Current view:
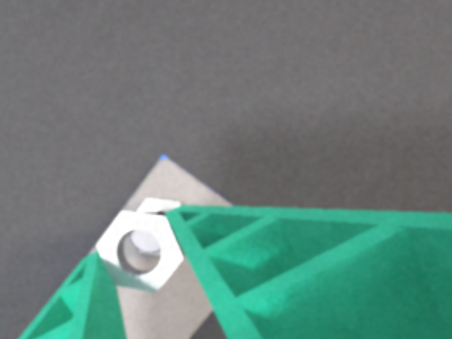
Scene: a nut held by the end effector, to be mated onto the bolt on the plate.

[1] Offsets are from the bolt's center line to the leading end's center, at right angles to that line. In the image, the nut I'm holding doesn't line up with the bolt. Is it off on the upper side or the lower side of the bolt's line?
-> lower
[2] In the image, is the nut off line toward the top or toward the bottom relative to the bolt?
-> Toward the bottom
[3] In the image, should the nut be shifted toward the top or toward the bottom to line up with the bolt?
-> Toward the top
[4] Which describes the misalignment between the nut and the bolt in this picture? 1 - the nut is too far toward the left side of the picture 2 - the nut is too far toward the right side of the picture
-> 1
